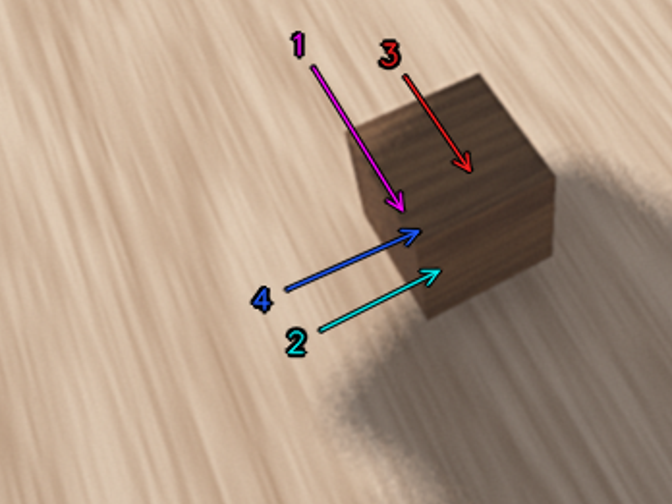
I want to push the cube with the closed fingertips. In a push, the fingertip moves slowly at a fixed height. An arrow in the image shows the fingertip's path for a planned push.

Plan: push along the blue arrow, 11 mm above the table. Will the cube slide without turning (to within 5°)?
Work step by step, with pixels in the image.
The push goes from (287, 289) to (417, 231).
In the image, it goes mostly right.
The center of mass is at (453, 196). Projected to the push's height, it's at (455, 214).
The push's line passes through the center of mass.
Pushing right, through the center of mass, slides it with almost no turn.
Answer: Yes.
